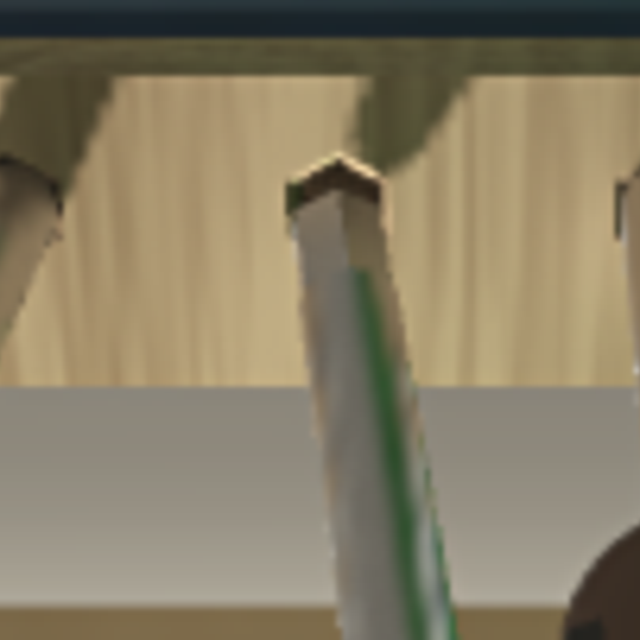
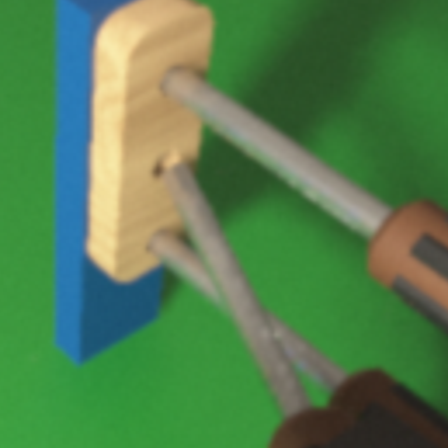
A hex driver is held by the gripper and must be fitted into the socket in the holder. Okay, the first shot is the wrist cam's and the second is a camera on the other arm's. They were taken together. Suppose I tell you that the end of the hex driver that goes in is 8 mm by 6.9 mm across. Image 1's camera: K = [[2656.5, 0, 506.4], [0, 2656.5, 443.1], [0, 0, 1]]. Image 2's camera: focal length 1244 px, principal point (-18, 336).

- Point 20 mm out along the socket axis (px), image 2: (219, 206)
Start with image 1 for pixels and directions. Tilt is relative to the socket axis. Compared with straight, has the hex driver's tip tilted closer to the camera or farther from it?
Closer to the camera.
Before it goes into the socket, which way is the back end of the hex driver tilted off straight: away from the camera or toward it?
The back end is tilted 18° away from the camera.
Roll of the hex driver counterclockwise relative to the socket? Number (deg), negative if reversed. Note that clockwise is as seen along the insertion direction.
-2
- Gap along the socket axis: 0.3 cm
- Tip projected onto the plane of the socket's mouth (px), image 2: (166, 165)
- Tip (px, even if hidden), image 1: (336, 223)
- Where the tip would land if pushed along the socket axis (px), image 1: (338, 209)
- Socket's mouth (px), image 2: (165, 165)
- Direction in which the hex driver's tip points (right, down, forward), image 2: [-0.29, -0.80, 0.53]
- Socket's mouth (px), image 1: (338, 209)
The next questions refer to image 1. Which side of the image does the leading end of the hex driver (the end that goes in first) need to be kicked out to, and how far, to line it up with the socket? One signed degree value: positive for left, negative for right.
-12°
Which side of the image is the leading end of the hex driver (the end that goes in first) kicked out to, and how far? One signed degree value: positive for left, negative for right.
12°
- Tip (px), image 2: (174, 171)
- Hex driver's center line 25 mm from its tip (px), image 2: (211, 245)
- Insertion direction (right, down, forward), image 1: [0.00, -0.44, 0.90]
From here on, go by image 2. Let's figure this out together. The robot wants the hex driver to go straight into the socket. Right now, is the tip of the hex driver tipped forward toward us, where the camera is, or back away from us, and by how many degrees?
Back away from us, 6 degrees.
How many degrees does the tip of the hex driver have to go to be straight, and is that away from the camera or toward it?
6°, toward the camera
